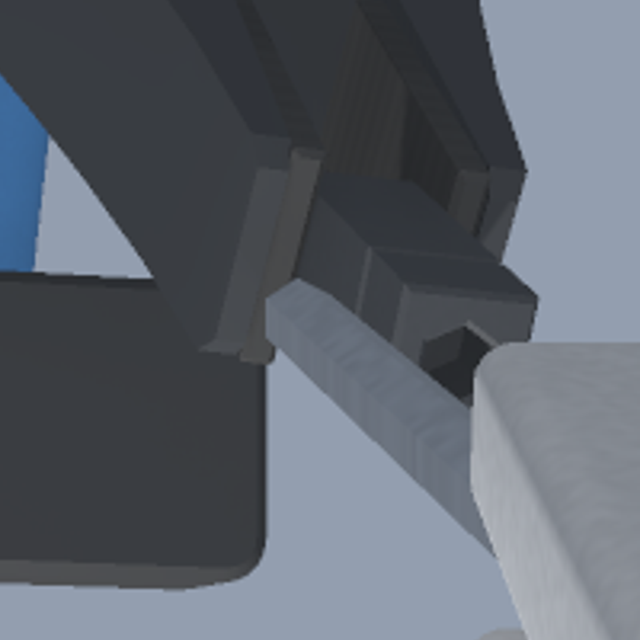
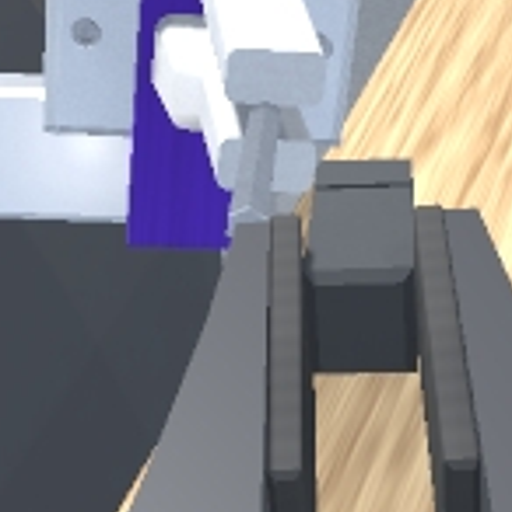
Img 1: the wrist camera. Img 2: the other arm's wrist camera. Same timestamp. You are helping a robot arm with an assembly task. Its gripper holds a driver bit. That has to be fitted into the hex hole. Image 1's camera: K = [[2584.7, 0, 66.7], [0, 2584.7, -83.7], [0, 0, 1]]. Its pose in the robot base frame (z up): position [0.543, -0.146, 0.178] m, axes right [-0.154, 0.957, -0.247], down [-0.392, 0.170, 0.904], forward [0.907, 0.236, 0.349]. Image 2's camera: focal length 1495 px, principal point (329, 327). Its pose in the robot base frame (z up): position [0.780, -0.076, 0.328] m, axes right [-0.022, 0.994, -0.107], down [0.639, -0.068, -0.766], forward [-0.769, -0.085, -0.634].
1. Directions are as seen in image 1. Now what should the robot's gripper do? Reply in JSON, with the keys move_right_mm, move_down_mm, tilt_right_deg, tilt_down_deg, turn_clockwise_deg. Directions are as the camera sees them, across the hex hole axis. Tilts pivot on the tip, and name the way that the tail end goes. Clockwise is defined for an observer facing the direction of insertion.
{"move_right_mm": 10.9, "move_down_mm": 5.3, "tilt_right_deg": 2, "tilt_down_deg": 7, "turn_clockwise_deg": 10}
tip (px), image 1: (297, 314)
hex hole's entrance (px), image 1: (458, 367)
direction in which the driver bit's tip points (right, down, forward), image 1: [-0.17, -0.08, 0.98]
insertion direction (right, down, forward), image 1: [-0.20, -0.20, 0.96]
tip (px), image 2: (247, 227)
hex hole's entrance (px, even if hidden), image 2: (367, 205)
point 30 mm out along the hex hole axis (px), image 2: (372, 96)
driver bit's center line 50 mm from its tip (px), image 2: (265, 111)
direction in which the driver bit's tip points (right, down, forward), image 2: [0.00, 0.36, -0.93]
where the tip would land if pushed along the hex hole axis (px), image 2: (243, 241)
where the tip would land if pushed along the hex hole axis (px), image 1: (281, 295)

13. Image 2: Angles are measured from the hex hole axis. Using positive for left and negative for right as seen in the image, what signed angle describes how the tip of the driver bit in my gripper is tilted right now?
-2°

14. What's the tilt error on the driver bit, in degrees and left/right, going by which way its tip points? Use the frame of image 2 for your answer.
2° right

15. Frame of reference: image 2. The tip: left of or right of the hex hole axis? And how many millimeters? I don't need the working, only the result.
left, 10.8 mm
